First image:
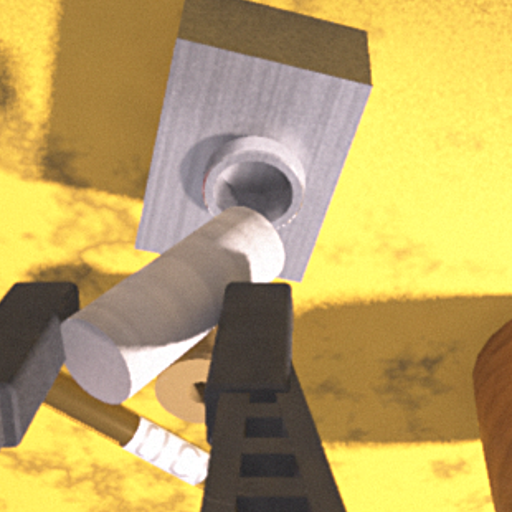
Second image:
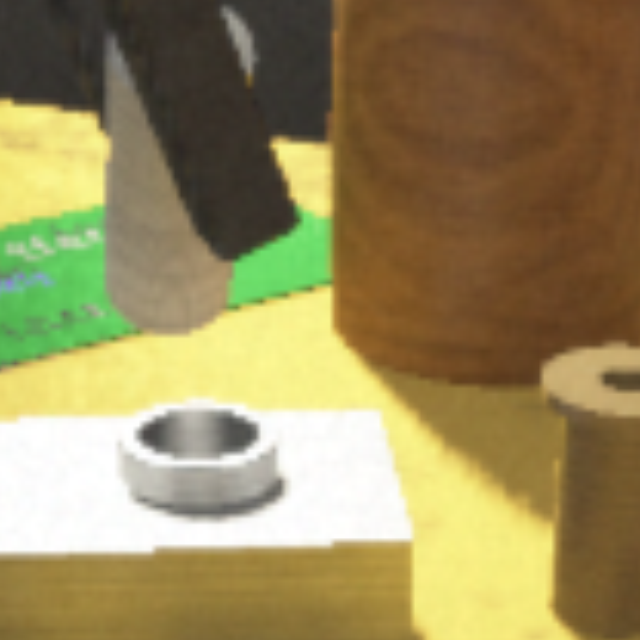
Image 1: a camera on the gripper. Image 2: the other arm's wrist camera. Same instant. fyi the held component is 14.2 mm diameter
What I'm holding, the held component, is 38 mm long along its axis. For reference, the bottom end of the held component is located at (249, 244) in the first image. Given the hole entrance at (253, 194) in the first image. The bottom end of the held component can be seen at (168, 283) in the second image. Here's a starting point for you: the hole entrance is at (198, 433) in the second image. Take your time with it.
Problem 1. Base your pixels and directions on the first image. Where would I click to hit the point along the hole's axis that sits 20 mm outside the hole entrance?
(248, 263)
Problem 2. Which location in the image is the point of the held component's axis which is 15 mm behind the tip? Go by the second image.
(172, 198)
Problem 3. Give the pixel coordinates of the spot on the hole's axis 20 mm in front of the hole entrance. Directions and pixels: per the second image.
(194, 268)
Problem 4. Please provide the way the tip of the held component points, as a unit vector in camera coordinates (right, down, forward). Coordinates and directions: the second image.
[-0.13, 0.42, 0.90]
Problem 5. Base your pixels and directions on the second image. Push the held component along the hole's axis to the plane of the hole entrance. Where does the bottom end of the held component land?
(173, 437)
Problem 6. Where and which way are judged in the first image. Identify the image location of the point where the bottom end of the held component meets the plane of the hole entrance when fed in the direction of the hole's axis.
(253, 180)
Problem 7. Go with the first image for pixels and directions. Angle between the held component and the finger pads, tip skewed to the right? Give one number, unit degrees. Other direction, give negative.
33
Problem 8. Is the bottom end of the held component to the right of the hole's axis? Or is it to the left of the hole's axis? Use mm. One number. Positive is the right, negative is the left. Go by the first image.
0
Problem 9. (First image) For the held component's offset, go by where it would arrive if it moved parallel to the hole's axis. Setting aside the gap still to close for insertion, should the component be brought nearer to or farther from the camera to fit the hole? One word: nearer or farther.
farther
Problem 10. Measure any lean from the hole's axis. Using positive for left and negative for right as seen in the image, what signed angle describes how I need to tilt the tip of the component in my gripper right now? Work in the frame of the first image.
33°
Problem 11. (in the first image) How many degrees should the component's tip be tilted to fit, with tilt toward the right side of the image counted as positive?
-33°
